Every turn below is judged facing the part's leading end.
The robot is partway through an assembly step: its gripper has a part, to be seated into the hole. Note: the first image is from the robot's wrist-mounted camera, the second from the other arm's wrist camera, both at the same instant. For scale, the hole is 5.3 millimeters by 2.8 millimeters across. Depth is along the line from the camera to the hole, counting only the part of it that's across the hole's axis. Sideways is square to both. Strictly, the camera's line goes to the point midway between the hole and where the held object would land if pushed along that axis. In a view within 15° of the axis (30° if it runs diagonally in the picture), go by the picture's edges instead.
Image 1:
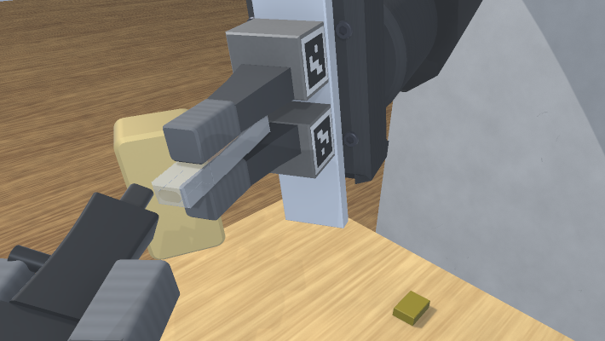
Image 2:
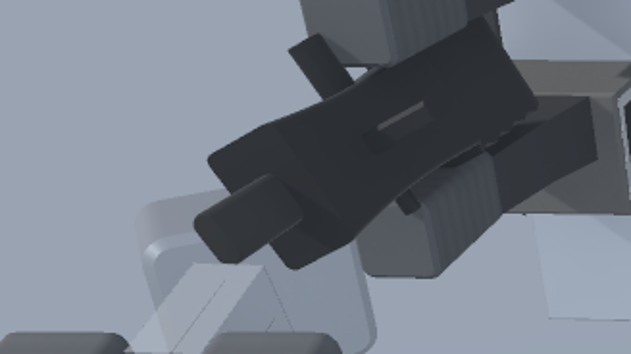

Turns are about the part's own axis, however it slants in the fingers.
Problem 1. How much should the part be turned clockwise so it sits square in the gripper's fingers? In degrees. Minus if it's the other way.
26
